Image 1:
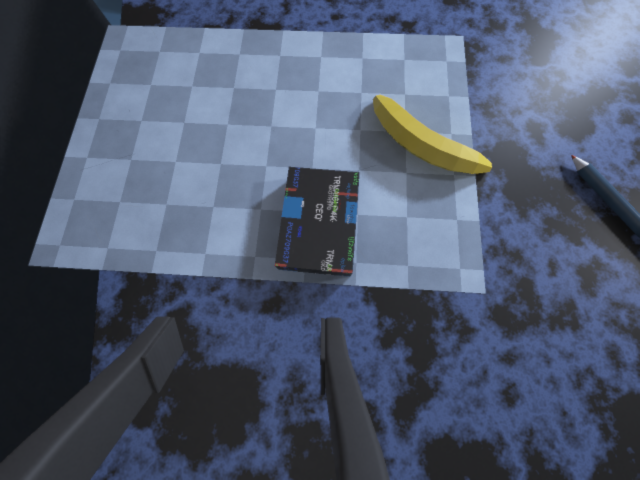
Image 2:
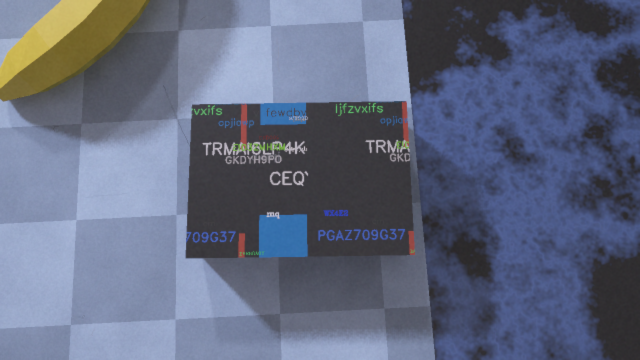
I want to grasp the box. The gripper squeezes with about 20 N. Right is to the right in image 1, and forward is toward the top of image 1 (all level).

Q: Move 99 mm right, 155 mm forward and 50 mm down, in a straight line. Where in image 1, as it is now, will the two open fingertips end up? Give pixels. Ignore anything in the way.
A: (350, 136) and (440, 135)

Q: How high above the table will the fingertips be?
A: 53 mm

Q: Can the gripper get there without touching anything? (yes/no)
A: yes

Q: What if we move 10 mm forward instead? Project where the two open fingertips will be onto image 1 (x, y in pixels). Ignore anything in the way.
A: (182, 314) and (321, 315)

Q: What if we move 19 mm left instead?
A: (144, 334) and (284, 334)

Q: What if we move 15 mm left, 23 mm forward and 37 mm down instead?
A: (190, 295) and (300, 295)

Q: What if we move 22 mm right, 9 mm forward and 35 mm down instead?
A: (241, 316) and (355, 316)

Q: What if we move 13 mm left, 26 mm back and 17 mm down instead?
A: (166, 381) and (298, 382)

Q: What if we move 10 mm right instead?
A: (198, 334) and (340, 335)

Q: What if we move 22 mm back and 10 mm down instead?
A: (183, 376) and (321, 377)

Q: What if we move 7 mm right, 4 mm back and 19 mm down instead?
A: (206, 339) and (333, 340)
